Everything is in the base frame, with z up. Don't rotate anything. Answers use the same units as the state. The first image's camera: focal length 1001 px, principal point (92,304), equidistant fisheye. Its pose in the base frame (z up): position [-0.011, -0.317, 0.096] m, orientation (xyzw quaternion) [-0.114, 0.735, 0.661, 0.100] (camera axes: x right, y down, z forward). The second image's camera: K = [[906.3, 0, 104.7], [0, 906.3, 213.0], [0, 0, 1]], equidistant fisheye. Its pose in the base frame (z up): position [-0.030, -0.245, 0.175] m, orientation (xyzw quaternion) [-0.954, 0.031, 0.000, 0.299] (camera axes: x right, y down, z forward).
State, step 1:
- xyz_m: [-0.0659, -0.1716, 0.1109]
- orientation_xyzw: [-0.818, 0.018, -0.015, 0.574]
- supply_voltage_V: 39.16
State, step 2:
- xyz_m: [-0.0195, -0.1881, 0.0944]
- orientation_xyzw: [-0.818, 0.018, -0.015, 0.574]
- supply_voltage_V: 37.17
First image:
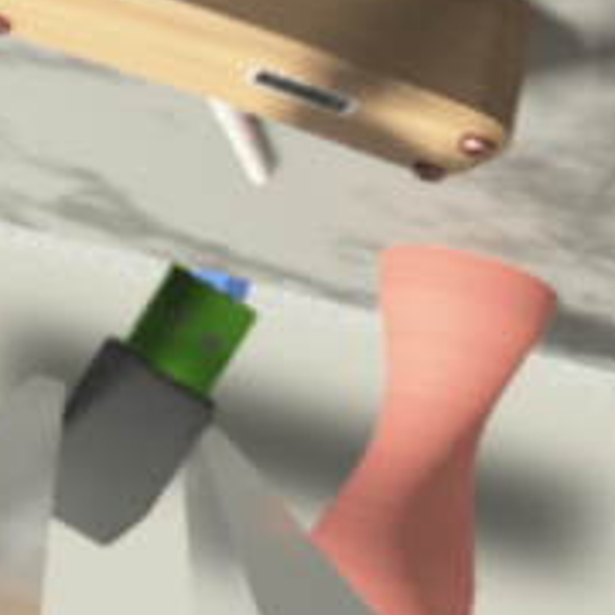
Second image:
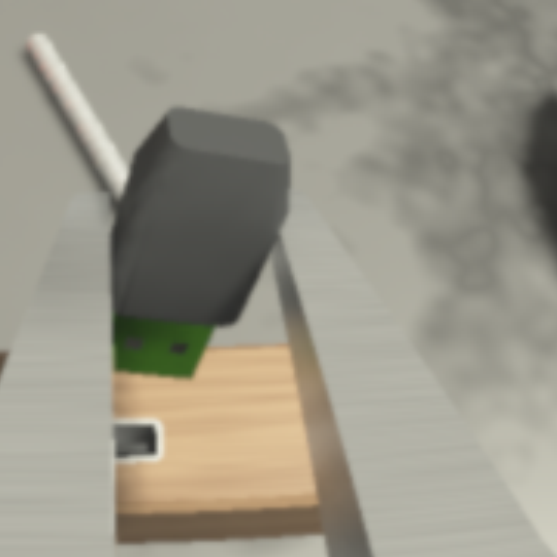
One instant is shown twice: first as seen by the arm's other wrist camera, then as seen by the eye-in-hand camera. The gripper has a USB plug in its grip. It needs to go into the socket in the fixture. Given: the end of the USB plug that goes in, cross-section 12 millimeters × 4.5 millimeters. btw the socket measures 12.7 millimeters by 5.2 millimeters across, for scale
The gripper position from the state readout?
[-0.0195, -0.1881, 0.0944]
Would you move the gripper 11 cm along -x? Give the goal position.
[-0.1295, -0.1881, 0.0944]
